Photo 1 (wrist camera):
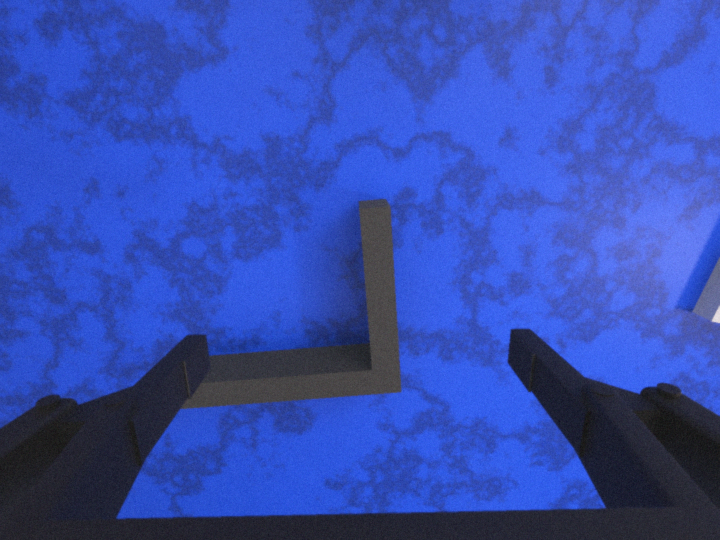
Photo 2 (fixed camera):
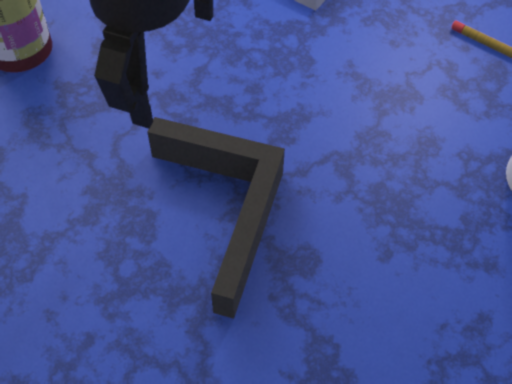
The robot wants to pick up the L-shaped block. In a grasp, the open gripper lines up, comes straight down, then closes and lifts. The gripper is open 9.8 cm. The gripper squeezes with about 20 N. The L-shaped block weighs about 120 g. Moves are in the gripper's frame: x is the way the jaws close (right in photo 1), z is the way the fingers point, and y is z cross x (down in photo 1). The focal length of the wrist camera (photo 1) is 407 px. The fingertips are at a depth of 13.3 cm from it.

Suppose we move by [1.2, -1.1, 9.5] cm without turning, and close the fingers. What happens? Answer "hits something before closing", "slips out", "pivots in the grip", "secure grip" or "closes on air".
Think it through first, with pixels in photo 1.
Open fingertips: [289, 249] and [470, 246]
Their height above the table: 2.9 cm
Way in: clear.
The fingers overlap it by 0.5 cm from their tips.
Width at the pads: 1.6 cm
Once gripped, the pads press on it head-on.
Weight: about 120 g
Center of mass: [325, 338], 6.7 cm horizontally from the middle of where it's gripped
The pads can hold that.
Answer: secure grip
